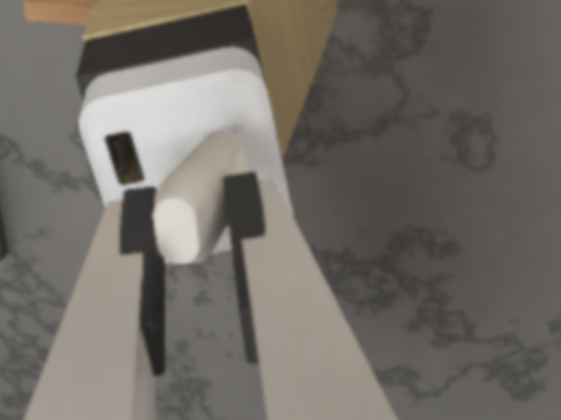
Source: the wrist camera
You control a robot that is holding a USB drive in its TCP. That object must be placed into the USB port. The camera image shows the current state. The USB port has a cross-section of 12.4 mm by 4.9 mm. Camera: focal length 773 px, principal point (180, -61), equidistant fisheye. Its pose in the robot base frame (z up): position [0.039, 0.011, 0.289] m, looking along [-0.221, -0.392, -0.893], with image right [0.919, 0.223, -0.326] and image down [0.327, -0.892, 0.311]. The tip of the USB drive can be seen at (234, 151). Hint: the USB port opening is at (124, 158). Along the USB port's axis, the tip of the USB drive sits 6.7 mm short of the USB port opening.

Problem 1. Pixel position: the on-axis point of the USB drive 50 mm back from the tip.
(176, 231)
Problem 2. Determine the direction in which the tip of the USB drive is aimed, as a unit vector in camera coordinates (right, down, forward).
[0.24, 0.02, 0.97]
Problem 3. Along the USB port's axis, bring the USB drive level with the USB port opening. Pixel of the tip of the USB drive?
(232, 136)
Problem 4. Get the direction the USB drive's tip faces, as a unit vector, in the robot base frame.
[0.01, -0.34, -0.94]
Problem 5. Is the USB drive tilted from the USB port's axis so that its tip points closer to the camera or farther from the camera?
farther
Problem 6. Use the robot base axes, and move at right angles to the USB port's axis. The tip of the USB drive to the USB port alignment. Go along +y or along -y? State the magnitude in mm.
-y, 10.6 mm
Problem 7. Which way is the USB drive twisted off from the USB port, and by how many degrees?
Clockwise, 4.5°
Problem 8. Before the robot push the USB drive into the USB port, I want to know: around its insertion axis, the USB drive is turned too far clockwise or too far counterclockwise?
Too far clockwise
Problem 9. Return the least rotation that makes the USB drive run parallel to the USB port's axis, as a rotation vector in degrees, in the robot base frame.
[10, 18, -6]
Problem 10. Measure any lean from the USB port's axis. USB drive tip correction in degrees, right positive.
-14.6
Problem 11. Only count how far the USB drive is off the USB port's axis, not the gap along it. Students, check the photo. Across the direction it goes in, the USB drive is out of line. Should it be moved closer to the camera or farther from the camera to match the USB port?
Farther
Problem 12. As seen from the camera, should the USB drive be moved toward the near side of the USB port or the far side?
far
